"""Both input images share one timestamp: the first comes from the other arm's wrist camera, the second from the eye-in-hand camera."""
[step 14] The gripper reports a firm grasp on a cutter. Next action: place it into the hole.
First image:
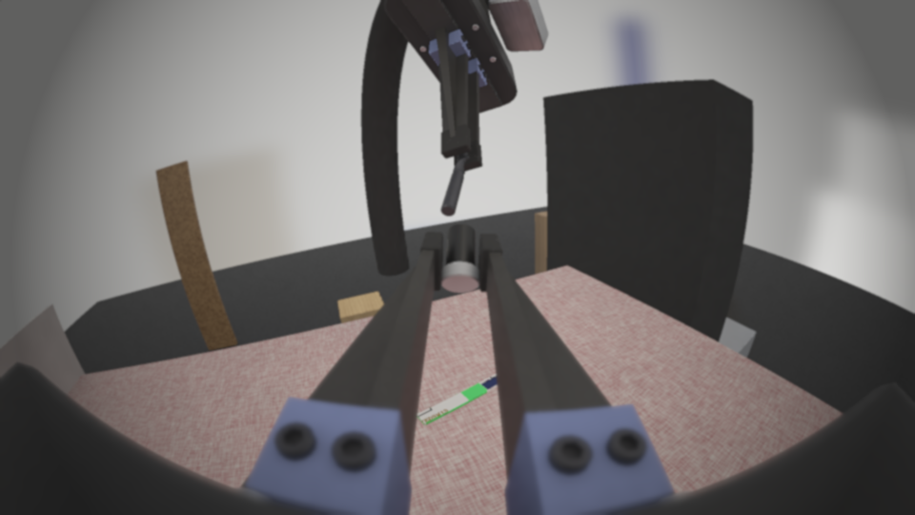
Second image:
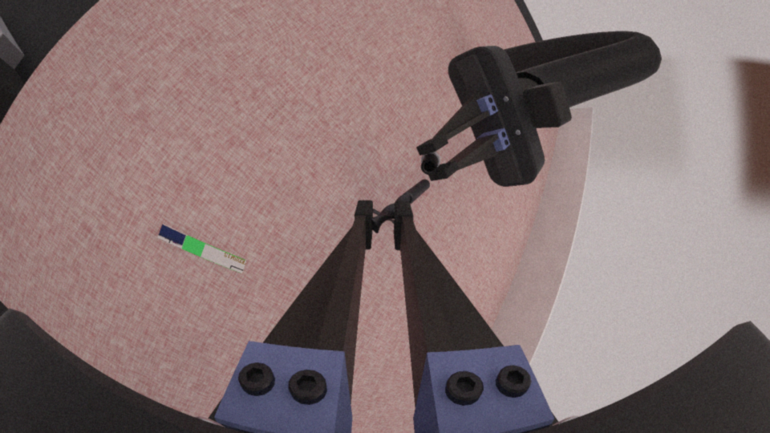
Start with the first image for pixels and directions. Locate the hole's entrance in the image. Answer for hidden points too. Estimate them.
[461, 232]
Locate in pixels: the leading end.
[447, 211]
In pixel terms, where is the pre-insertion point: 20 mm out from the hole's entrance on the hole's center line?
[462, 196]
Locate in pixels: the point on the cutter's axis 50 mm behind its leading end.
[463, 158]
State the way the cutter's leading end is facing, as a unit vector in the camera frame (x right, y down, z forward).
[-0.14, 0.71, -0.69]
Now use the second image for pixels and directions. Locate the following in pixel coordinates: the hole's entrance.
[429, 166]
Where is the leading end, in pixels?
[425, 184]
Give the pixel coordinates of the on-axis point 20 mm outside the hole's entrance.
[427, 174]
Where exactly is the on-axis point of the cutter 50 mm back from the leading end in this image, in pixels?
[392, 210]
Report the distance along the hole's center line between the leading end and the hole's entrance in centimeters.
1.48 cm
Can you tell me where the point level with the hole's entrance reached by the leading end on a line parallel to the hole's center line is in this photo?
[426, 177]
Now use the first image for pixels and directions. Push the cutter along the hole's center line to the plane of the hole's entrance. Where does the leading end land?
[446, 238]
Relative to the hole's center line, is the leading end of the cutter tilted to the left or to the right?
Left
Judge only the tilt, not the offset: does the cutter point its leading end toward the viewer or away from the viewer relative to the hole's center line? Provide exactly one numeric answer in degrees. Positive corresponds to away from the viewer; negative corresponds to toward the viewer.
-11
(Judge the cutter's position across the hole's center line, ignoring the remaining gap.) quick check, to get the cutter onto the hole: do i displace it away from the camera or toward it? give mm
toward the camera, 4.4 mm
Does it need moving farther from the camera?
No.
